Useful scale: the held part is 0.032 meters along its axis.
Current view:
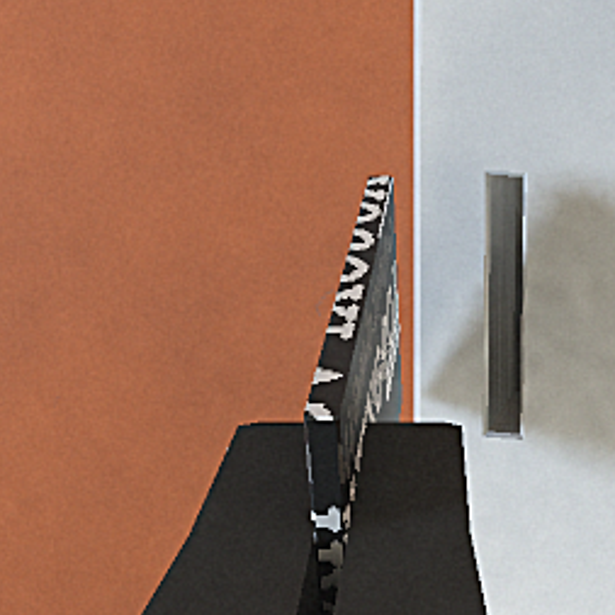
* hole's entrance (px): (504, 306)
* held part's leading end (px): (386, 293)
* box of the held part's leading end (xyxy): [369, 175, 402, 399]
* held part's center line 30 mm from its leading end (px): (337, 545)
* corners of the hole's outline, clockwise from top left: (489, 175), (522, 176), (519, 435), (486, 432)
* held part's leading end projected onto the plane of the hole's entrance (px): (406, 279)

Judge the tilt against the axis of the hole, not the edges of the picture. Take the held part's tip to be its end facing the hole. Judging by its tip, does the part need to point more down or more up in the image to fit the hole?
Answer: down

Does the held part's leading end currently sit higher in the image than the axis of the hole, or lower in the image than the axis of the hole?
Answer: higher

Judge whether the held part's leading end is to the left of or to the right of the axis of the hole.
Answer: left

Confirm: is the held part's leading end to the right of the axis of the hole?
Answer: no

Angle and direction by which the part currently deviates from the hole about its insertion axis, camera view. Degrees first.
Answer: 2° clockwise

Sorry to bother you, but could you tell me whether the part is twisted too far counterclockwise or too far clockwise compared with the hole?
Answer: Clockwise

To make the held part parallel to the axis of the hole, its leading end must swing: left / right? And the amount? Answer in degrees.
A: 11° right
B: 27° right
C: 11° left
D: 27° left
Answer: A
